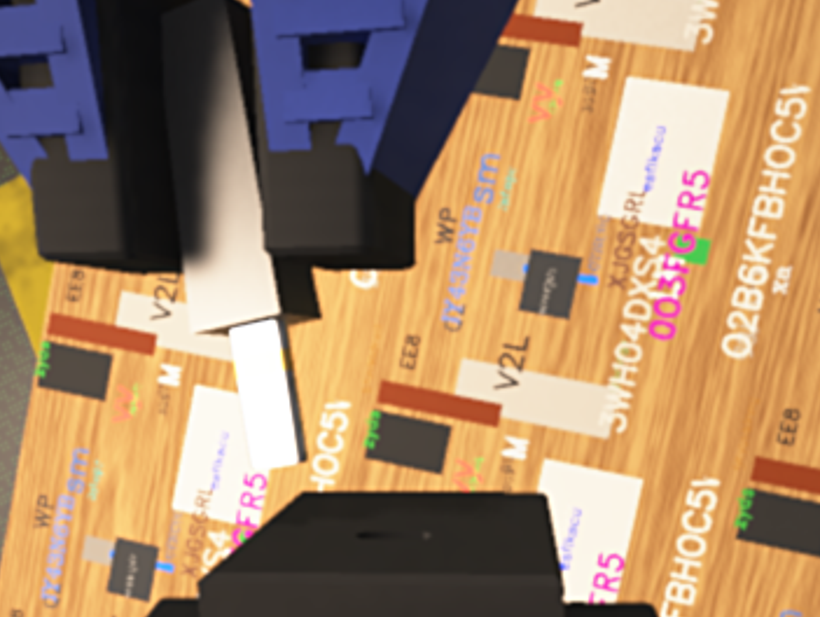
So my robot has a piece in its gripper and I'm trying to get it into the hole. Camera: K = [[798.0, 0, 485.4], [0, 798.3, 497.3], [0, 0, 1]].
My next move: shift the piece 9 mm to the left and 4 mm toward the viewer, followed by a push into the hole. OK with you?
Not yet. That move goes the wrong way. Swing the piece's rear end 6° to the right and 10° toward the viewer, pivoting on its tip. Turn it 20° anticlockwise, as seen from its rear end. Shift the piece 9 mm to the right and 4 mm toward the viewer. Then push it straight in.

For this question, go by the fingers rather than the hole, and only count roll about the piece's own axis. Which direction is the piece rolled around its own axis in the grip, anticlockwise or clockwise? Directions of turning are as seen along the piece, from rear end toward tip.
Clockwise
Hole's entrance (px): [394, 535]
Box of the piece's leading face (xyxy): [248, 461, 312, 470]
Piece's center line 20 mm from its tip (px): [241, 222]
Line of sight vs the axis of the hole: 74°
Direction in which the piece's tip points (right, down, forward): [0.14, 0.99, 0.08]
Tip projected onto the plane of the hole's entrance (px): [284, 528]
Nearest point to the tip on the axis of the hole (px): [392, 470]
